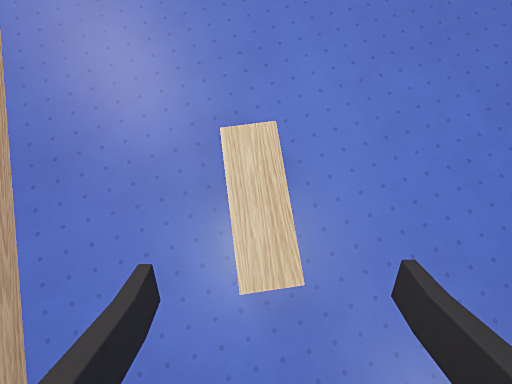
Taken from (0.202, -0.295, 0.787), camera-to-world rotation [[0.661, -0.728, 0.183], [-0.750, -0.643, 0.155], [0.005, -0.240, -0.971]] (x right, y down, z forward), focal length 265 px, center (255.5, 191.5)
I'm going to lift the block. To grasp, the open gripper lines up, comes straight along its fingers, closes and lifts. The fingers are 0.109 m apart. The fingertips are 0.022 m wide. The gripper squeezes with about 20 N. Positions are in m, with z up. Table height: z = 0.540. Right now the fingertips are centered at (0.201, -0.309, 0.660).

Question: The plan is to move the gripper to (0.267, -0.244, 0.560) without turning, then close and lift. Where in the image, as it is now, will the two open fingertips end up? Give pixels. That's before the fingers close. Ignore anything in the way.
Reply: (199, 164) and (320, 162)

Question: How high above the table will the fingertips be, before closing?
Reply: 0.020 m

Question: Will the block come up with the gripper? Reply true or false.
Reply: true

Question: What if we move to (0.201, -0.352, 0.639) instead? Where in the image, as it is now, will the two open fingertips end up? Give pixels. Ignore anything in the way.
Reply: (230, 338) and (445, 334)
